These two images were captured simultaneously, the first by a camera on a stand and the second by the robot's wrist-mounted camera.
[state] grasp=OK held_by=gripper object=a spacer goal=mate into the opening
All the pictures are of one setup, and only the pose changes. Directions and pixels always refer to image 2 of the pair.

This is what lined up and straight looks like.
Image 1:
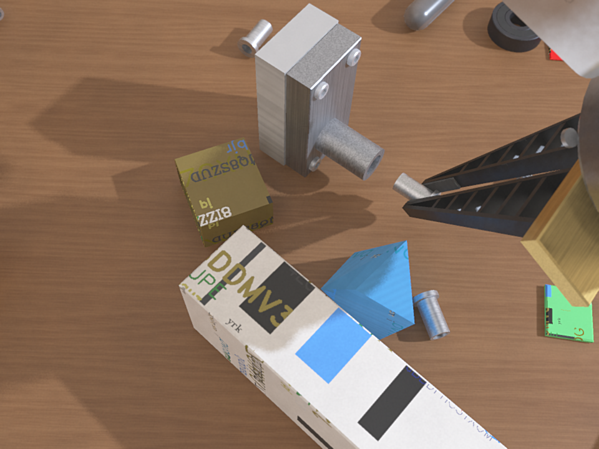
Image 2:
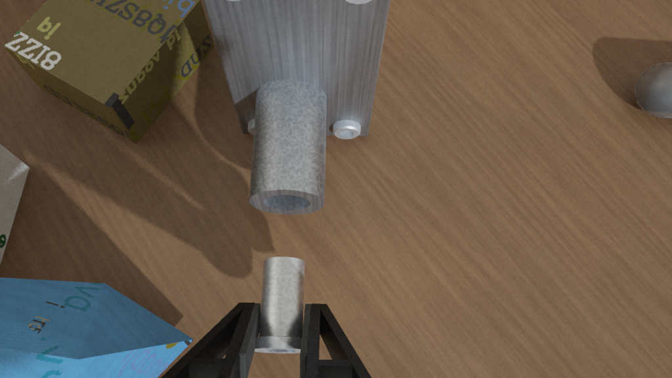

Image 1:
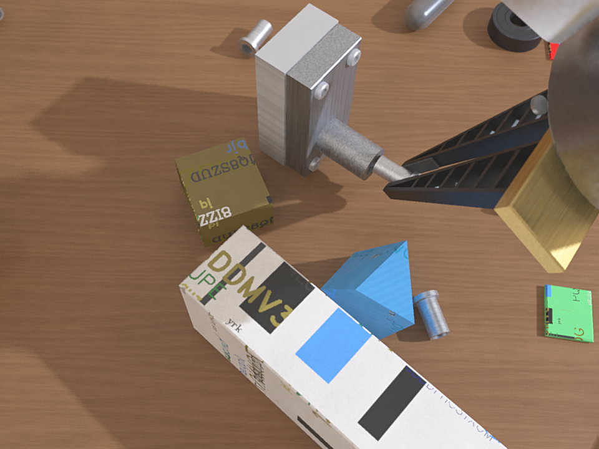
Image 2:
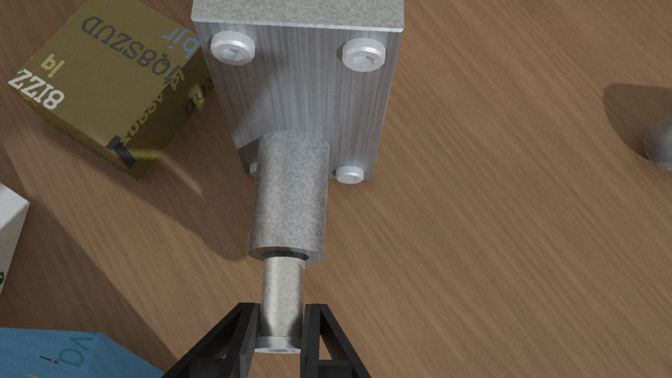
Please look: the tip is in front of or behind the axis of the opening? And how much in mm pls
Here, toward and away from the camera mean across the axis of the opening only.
3 mm in front
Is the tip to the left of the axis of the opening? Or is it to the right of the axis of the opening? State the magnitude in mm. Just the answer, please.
0 mm
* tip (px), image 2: [284, 261]
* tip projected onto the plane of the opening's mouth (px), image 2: [285, 253]
